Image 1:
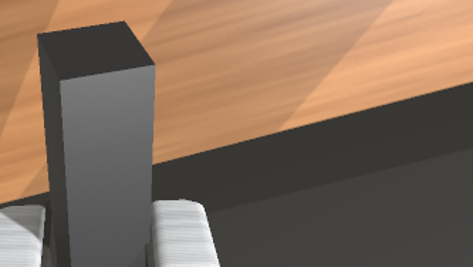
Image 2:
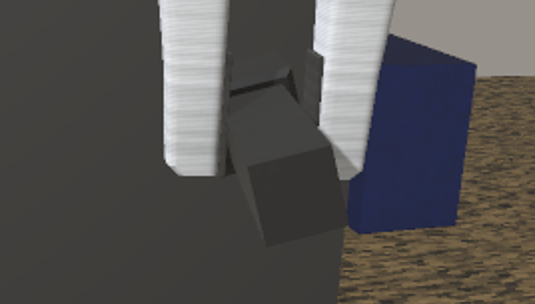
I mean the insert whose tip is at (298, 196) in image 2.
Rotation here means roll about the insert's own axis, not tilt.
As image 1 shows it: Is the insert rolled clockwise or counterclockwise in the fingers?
counterclockwise
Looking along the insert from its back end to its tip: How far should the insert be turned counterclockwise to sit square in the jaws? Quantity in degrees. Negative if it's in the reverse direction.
16.7
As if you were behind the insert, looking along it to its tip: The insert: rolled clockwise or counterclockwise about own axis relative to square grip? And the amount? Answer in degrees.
16.7° clockwise
